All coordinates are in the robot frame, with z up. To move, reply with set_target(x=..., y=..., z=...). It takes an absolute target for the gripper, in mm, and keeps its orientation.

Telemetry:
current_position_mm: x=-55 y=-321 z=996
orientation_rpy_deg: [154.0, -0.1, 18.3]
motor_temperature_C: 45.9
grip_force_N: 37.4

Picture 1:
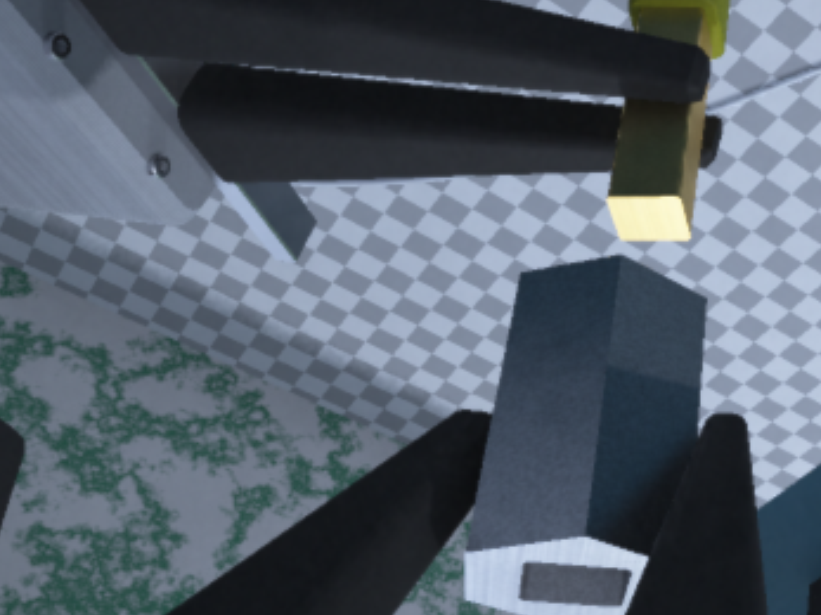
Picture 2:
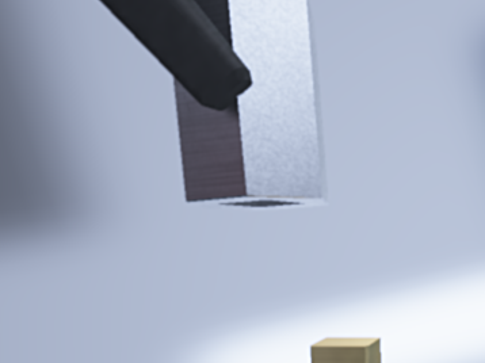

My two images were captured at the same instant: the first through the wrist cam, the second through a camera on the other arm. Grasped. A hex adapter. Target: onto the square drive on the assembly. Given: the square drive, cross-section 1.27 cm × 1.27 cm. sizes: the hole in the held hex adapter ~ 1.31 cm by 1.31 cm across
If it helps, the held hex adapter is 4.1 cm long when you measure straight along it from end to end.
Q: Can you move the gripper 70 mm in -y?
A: set_target(x=-55, y=-391, z=996)

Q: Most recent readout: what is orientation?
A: [154.0, -0.1, 18.3]
